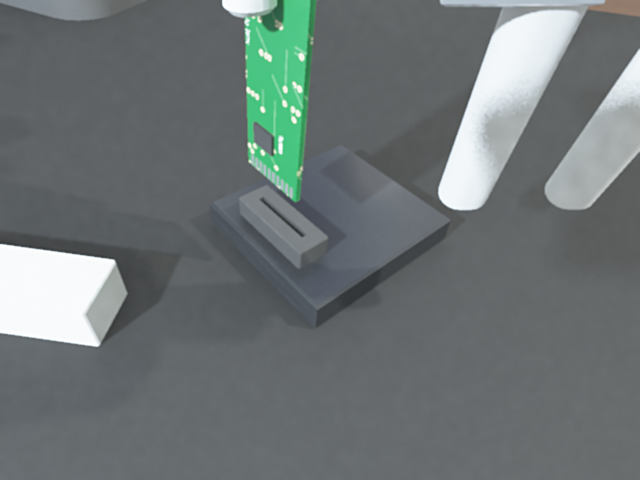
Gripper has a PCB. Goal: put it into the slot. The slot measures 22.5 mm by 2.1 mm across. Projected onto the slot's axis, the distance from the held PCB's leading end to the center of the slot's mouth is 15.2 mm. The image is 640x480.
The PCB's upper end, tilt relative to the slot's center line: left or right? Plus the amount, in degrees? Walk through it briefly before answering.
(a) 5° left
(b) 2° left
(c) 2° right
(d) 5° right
Tip at [273, 180]
30 mm back along its center line: [275, 85]
If it were straight, that would be at [272, 83]
The difference has a component of 3.5 px right
At about 4.12 px/mm, that's 3.5 / 4.12 = 0.8 mm
Its upper end leans asin(0.8 / 30) = 2° that way, so its tip points left
Answer: c
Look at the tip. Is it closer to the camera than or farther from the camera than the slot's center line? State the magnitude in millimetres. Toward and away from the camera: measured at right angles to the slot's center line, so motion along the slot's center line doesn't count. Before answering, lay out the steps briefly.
Tip at [273, 180], slot at [282, 216]
Gap along the axis ≈ 15.2 mm
Pushed straight in, it lands at [273, 218]
Its miss has a component of 2.7 px closer to the camera
Scale that way ≈ 2.14 px/mm
Offset = 2.7 / 2.14 = 1.3 mm
Answer: closer, 1.3 mm
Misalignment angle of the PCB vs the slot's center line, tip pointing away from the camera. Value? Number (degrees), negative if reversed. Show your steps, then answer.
If it were straight, the PCB would be seen about 52° from end-on
It's seen about 50° from end-on
Its upper end leans 52 - 50 = 2° closer to the camera, so its tip points farther from the camera
Answer: +2
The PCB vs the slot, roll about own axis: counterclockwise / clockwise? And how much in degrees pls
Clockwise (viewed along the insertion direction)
counterclockwise, 1°
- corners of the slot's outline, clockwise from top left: [258, 199], [263, 196], [307, 234], [302, 237]
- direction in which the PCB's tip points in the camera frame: [-0.11, 0.67, 0.73]
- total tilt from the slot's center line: 3°
